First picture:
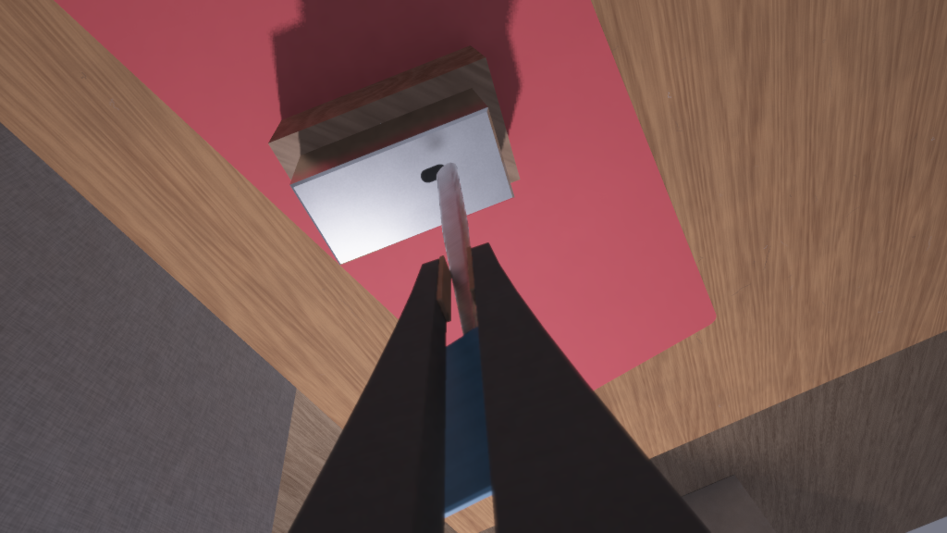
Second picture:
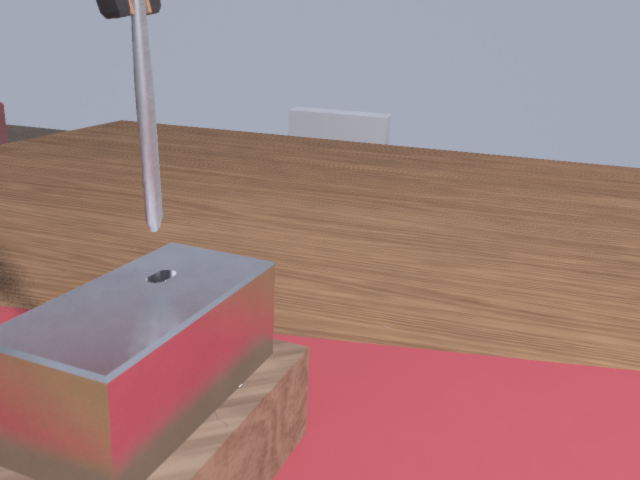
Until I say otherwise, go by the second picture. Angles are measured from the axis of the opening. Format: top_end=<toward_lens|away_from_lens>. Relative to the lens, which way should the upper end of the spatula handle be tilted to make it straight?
top_end=away_from_lens

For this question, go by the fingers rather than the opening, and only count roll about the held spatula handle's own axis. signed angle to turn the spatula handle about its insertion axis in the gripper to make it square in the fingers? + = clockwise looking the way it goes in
+20°

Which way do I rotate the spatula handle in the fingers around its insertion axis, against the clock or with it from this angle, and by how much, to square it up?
With the clock, 20°

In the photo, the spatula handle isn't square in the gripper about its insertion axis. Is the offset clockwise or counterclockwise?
Counterclockwise

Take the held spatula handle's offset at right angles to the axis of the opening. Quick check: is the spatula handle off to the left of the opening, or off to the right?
It's off to the left.

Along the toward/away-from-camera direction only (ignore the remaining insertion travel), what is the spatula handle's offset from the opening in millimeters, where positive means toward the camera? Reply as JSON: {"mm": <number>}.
{"mm": -8.9}

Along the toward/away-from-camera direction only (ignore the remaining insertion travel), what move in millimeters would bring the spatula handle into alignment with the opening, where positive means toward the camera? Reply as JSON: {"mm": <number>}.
{"mm": 8.9}

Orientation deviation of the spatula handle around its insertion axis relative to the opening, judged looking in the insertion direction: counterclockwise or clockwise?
counterclockwise

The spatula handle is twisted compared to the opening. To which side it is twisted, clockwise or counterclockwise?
Counterclockwise

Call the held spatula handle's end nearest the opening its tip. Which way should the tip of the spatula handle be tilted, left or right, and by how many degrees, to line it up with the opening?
Left, 2 degrees

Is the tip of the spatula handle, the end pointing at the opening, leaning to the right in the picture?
Yes

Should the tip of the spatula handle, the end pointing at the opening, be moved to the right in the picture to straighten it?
No
